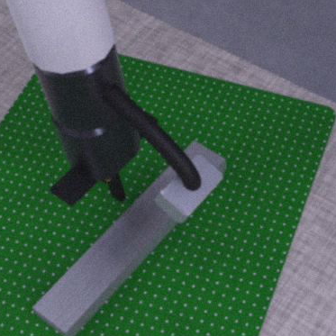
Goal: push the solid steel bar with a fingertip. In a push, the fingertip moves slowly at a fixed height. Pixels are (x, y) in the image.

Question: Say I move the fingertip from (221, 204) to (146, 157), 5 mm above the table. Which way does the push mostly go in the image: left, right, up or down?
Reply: left

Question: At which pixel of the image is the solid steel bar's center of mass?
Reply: (136, 233)

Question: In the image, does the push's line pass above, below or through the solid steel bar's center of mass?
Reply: Above it

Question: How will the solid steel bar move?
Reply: It slides, and turns counterclockwise by about 35° (seen from above).
